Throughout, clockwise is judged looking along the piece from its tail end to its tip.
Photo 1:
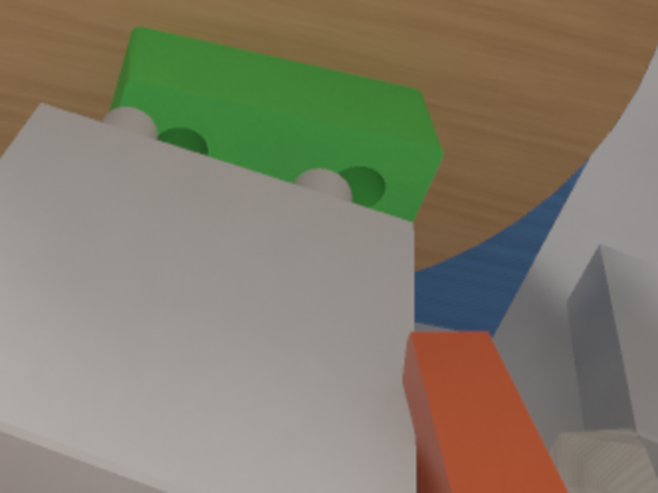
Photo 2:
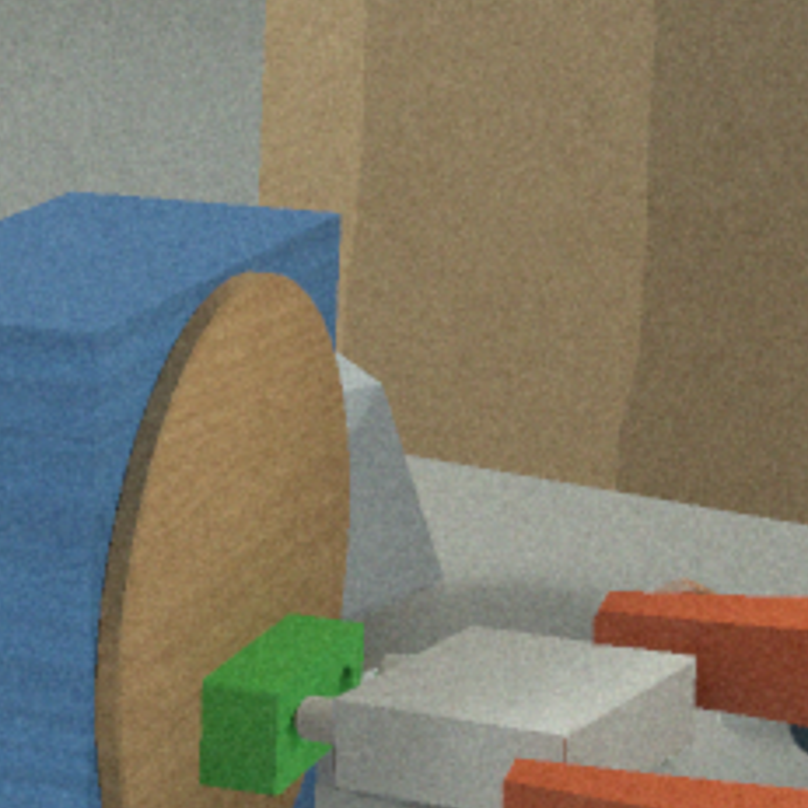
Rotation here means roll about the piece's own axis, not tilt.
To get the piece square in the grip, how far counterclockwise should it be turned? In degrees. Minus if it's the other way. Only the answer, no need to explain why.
13

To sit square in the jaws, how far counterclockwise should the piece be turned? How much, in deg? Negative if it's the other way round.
13
